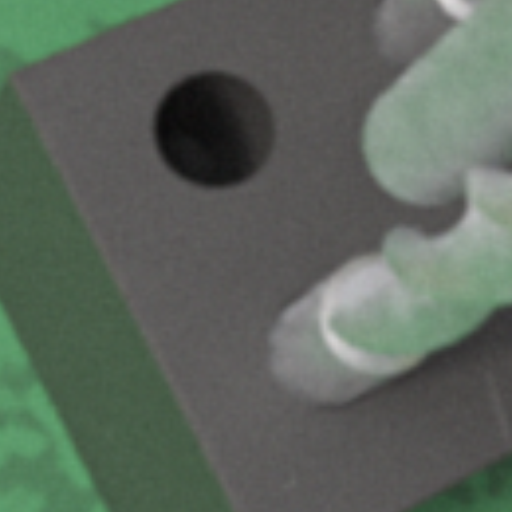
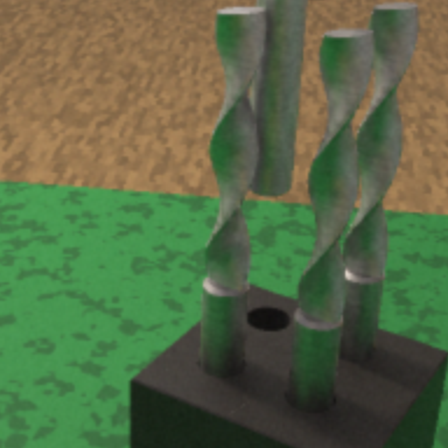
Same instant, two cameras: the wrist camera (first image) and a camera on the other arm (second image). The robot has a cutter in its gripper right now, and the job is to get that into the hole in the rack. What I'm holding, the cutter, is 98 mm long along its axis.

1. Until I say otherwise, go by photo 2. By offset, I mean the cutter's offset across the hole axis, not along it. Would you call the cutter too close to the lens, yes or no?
Yes
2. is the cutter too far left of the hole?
yes
